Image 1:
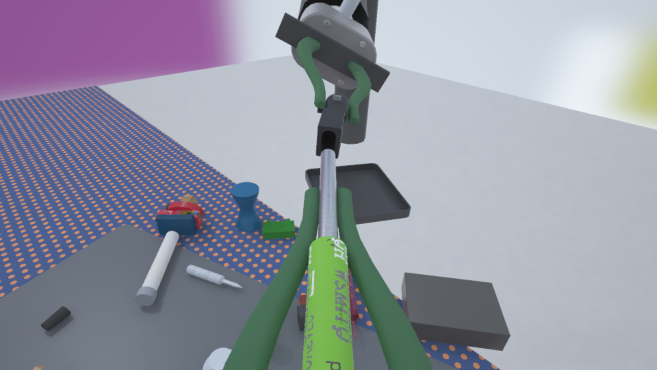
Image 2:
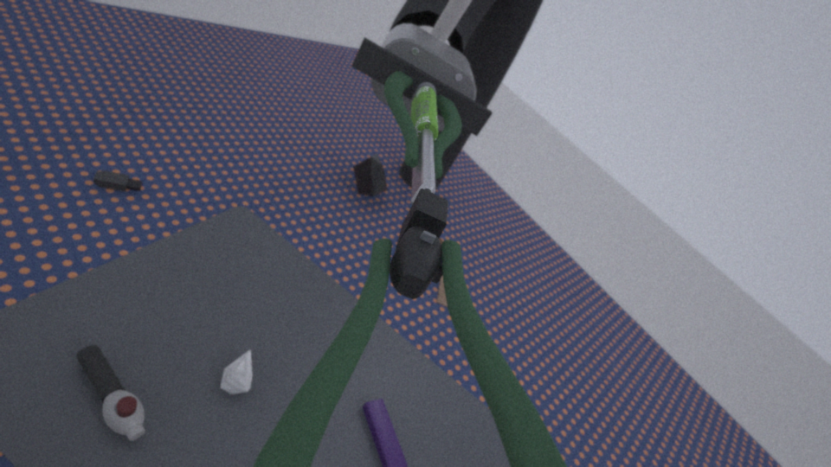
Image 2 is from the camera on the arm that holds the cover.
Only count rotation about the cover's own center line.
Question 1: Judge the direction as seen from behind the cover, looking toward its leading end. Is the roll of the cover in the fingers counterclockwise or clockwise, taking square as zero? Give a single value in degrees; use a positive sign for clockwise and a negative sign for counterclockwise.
23
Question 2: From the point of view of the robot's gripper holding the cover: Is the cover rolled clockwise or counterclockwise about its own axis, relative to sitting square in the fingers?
clockwise
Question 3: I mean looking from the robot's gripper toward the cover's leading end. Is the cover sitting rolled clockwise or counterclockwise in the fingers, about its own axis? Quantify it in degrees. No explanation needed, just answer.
23° clockwise
